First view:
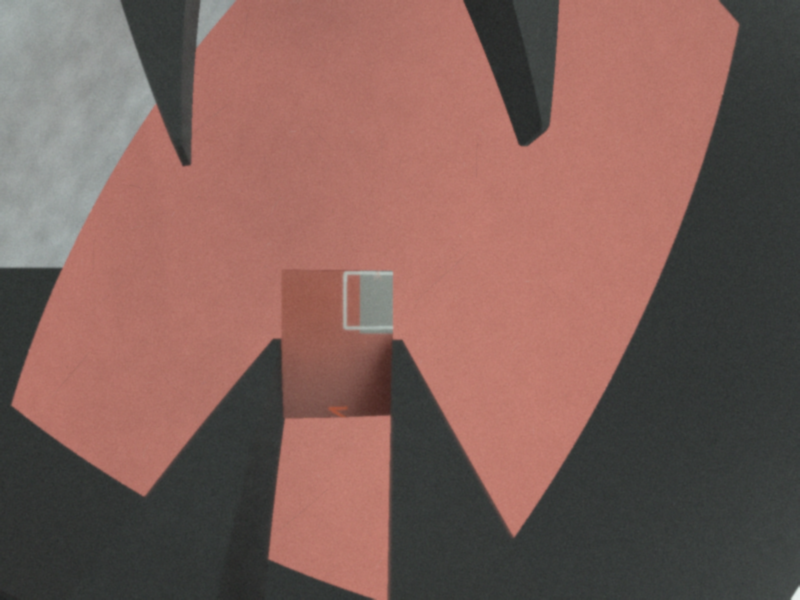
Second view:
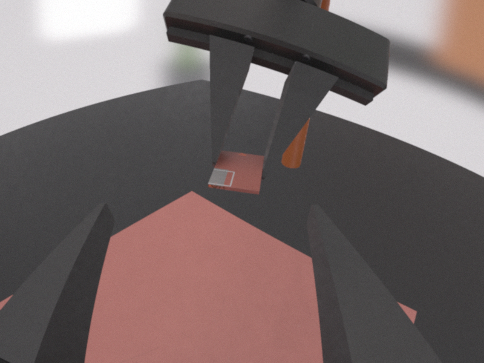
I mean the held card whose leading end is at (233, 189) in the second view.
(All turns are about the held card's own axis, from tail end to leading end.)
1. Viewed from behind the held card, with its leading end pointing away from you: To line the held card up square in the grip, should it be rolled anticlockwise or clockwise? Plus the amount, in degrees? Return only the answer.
anticlockwise, 12°

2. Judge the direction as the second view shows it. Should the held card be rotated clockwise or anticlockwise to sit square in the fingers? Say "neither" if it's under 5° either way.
clockwise

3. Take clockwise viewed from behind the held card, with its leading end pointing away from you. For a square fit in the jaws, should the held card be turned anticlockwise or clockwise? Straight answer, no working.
anticlockwise
